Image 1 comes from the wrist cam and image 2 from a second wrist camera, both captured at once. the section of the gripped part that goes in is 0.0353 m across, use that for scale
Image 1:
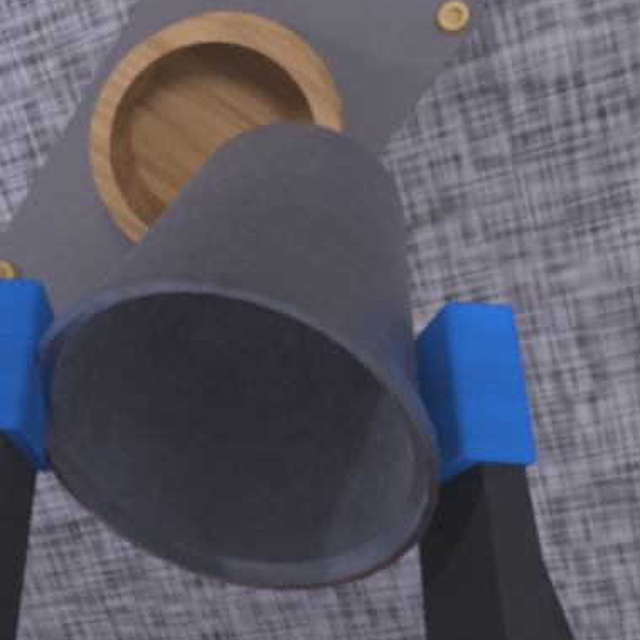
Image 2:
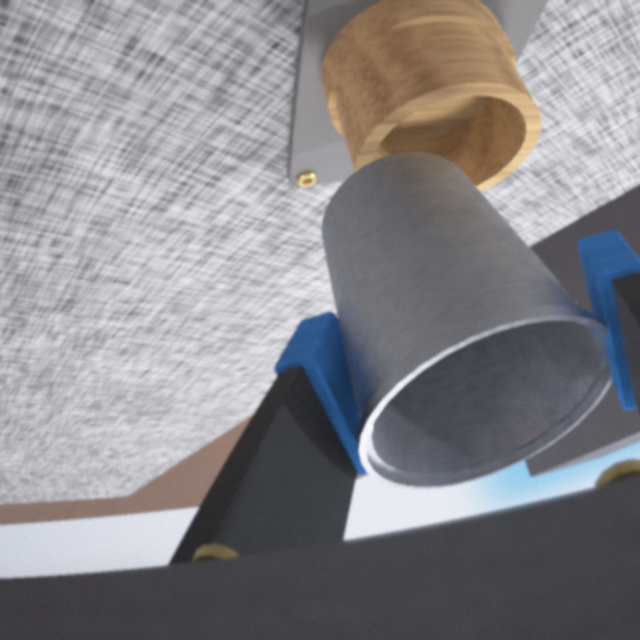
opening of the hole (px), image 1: (210, 150)
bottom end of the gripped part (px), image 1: (292, 219)
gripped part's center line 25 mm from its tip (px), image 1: (263, 306)
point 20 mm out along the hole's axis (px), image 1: (198, 166)
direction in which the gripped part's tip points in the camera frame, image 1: [0.33, -0.53, 0.78]
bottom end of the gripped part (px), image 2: (399, 220)
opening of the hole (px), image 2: (450, 152)
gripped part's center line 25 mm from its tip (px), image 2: (437, 296)
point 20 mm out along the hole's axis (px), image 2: (477, 217)
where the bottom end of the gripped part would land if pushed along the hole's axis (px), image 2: (379, 160)
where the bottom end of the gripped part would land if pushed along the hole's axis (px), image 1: (292, 199)

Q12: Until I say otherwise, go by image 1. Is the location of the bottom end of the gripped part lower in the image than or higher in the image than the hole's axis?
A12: lower

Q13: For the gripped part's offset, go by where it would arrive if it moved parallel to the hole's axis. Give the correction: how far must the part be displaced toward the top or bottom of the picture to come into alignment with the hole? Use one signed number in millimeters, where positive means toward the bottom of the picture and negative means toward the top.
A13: -8.9 mm

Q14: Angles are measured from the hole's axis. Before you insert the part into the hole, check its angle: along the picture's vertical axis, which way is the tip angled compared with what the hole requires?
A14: Up

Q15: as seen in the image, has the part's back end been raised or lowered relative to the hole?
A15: it's been lowered.

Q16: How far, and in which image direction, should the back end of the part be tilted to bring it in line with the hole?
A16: 8° to the right

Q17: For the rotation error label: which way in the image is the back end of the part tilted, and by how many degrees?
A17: Left, 8°

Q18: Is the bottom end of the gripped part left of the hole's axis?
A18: no
